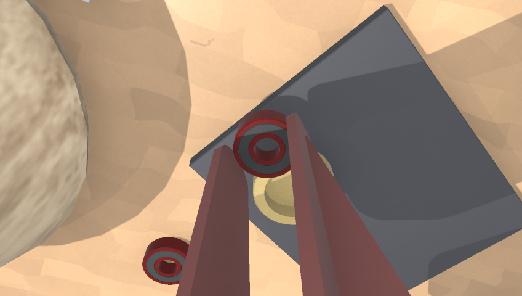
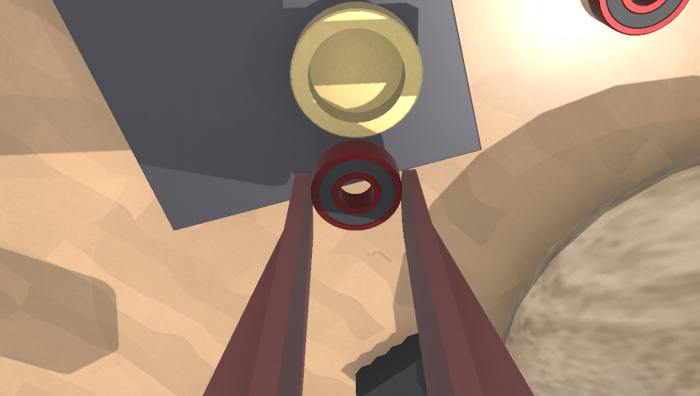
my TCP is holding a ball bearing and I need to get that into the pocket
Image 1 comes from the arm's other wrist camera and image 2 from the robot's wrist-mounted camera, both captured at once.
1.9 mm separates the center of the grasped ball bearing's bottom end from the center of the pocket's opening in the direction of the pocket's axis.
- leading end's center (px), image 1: (267, 140)
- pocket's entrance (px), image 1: (294, 192)
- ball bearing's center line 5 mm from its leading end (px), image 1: (267, 148)
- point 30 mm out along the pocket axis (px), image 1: (304, 266)
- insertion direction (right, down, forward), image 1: [-0.01, -0.49, 0.87]
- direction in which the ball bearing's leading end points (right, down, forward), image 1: [0.03, -0.46, 0.89]
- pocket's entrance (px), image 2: (356, 77)
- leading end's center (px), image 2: (355, 179)
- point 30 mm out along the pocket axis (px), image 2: (360, 143)
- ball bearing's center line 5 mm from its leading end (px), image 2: (356, 192)
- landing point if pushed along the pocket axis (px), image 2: (355, 175)
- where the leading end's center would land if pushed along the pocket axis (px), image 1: (267, 136)

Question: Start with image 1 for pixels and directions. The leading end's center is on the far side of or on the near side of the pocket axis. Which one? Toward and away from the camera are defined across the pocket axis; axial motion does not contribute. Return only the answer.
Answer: near side

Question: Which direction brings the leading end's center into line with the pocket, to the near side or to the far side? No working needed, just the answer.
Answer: far side

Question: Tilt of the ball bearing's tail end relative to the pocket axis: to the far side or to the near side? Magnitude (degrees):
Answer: near side, 2°

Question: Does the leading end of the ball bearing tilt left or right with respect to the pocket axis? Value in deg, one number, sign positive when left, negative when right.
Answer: -2

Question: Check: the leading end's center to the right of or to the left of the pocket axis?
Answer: left

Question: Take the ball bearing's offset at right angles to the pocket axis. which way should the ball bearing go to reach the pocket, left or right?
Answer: right
